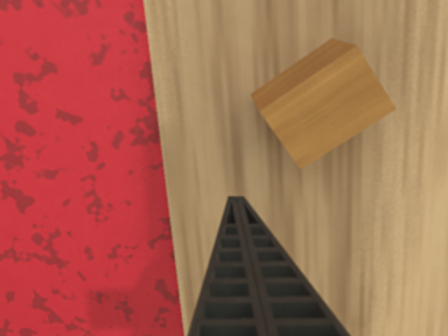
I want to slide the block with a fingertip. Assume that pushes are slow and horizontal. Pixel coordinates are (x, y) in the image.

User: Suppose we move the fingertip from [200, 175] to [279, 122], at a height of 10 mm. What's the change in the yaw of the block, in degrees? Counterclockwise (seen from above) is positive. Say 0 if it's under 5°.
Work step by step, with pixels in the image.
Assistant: In the image, it goes mostly right.
The center of mass is at [316, 101].
The push's line passes through the center of mass.
Pushing right, through the center of mass, slides it with almost no turn.
Answer: 0
